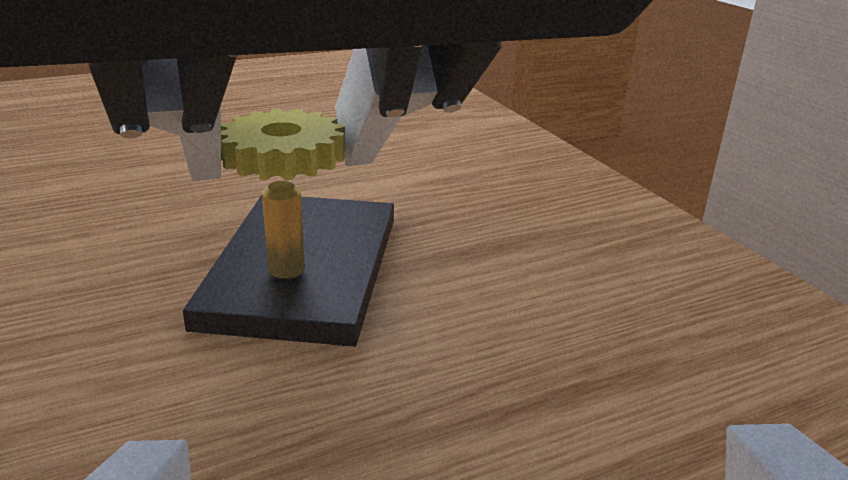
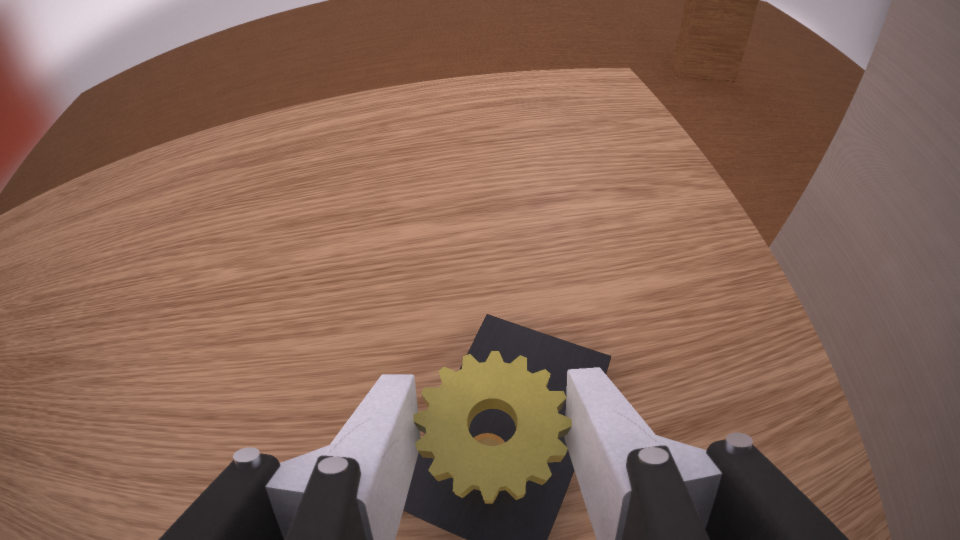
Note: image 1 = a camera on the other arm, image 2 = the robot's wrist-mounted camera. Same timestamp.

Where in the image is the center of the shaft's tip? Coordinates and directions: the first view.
x=281, y=186
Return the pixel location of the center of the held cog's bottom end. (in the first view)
x=283, y=154
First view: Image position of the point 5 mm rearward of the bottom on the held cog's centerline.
x=281, y=138
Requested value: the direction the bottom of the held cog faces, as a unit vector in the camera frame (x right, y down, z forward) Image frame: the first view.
[-0.03, 0.87, 0.49]
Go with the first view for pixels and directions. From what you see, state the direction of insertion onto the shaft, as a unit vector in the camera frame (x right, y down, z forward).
[-0.03, 0.87, 0.49]
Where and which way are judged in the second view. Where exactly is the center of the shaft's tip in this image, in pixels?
x=486, y=451
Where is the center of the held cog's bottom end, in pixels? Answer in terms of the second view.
x=492, y=430
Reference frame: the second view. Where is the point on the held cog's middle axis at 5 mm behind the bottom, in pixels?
x=492, y=425
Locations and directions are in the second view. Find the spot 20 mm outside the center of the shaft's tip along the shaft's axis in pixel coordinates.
x=485, y=432
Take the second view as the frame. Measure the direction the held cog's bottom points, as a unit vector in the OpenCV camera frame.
[0.05, 0.60, 0.80]
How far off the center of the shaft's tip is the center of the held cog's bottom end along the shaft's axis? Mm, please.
8 mm
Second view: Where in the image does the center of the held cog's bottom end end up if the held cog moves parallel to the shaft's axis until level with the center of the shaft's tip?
x=492, y=438
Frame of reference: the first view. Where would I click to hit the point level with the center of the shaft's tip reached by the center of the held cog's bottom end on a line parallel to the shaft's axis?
x=284, y=180
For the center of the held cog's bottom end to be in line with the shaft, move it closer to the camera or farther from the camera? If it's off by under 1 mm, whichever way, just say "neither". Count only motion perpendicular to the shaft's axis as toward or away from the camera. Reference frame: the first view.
Closer
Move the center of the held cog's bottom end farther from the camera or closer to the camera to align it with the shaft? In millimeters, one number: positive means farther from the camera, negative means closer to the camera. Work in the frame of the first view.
-4
